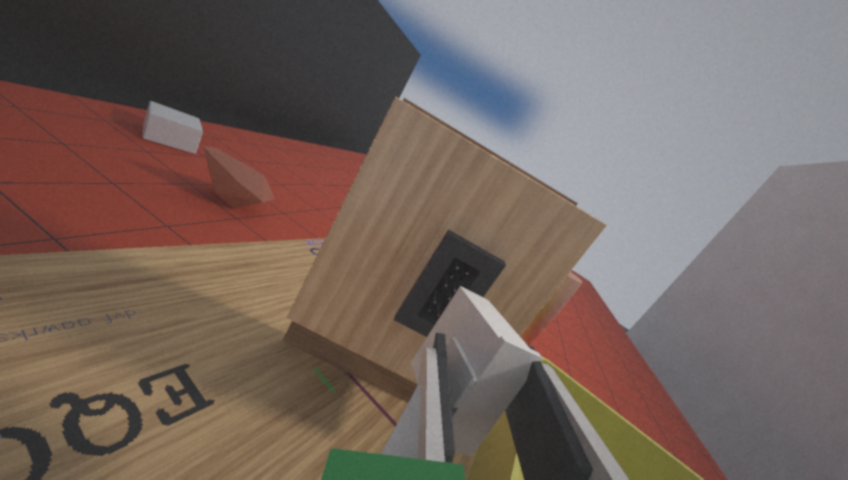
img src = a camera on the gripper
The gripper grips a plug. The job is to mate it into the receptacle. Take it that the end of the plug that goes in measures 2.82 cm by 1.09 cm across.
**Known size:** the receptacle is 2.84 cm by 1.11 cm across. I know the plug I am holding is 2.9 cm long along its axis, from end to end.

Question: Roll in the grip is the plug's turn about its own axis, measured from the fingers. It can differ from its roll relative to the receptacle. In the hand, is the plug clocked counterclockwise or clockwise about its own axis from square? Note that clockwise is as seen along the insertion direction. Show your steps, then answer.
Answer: Across its leading end, its midline runs from [425, 366] to [474, 293]
Square in the fingers, that would run from [441, 369] to [457, 289]
So it's rolled about 23° clockwise
Answer: clockwise
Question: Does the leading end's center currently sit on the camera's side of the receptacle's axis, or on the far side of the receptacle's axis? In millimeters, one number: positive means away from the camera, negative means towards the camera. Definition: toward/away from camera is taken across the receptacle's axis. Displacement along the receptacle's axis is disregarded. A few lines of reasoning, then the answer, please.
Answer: Leading end at [449, 330], receptacle at [447, 294]
Gap along the axis ≈ 24.2 mm
Pushed straight in, it lands at [447, 294]
Its miss has a component of 0.0 px towards the camera
Scale that way ≈ 2.38 px/mm
Offset = 0.0 / 2.38 = 0.0 mm
Answer: 0.0
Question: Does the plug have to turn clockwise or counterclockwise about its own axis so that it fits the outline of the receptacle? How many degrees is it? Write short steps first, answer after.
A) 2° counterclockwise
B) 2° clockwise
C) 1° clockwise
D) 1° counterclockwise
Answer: Across its leading end, its midline runs from [425, 366] to [474, 293]
Matched to the receptacle, that would run from [427, 367] to [472, 292]
So it's rolled about 2° clockwise
Answer: A
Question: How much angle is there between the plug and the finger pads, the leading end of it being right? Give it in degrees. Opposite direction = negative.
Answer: -13
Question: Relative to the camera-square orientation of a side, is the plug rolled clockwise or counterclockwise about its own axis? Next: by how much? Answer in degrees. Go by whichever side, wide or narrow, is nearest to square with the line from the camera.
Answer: counterclockwise, 33°
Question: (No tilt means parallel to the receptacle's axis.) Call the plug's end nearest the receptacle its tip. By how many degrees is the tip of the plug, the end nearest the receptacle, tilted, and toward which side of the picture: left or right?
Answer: 16° to the left
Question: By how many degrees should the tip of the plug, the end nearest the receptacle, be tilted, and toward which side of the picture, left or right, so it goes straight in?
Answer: 16° to the right
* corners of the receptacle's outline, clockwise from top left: [454, 256], [480, 271], [441, 328], [416, 315]
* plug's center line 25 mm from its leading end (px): [481, 390]
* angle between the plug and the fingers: 14°
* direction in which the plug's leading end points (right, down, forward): [-0.23, -0.30, 0.93]
